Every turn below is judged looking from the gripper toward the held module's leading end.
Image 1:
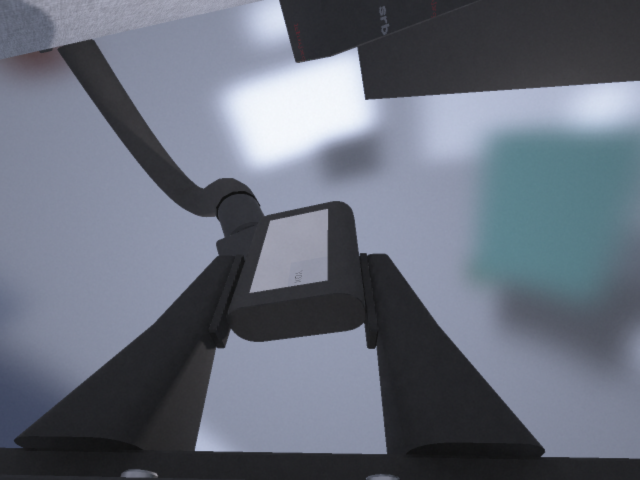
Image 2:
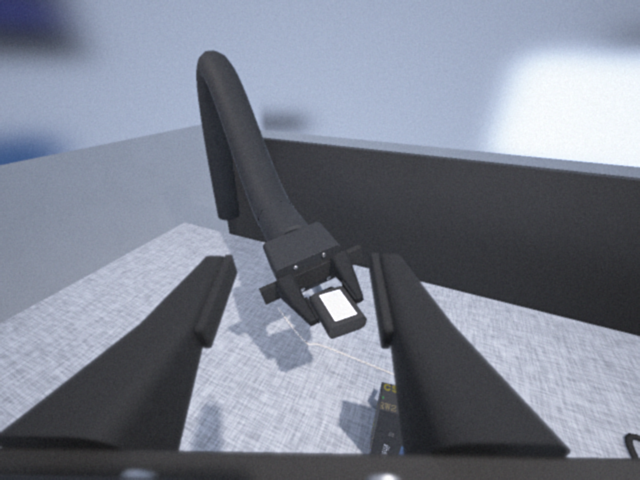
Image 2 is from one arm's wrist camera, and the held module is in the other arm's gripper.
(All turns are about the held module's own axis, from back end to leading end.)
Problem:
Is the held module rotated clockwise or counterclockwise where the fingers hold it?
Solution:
Counterclockwise
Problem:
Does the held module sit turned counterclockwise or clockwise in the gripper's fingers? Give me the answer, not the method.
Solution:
Counterclockwise
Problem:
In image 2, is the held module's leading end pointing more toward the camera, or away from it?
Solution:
Toward
